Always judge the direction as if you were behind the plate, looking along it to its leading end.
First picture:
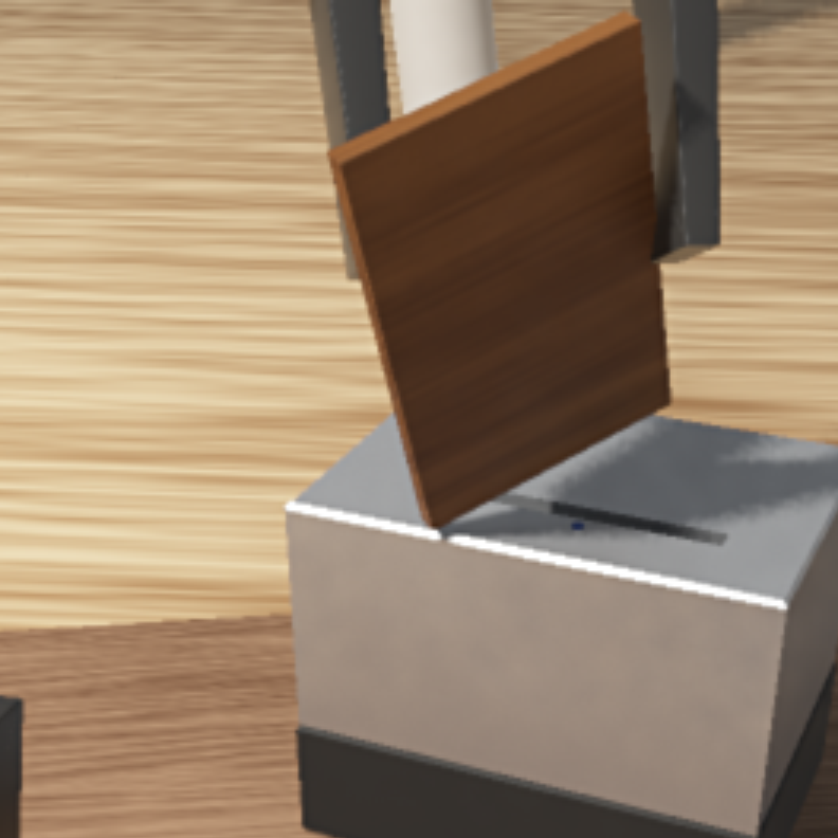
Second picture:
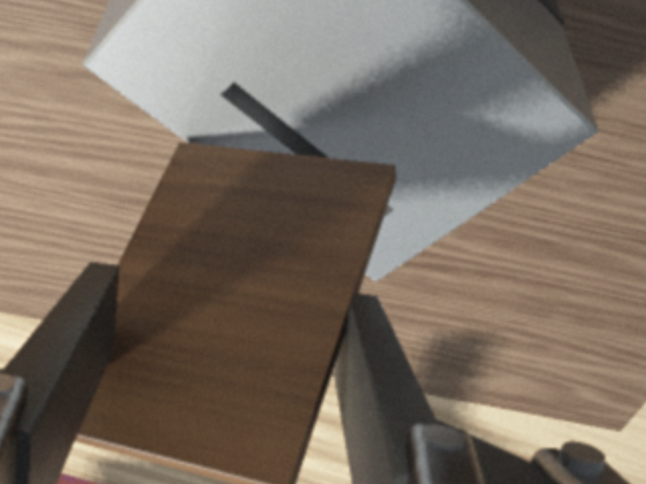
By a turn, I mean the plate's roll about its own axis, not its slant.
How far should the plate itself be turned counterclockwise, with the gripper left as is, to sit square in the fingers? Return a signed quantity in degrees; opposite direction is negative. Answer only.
-18.0
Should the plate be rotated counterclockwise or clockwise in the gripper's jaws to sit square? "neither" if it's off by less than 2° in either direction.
clockwise
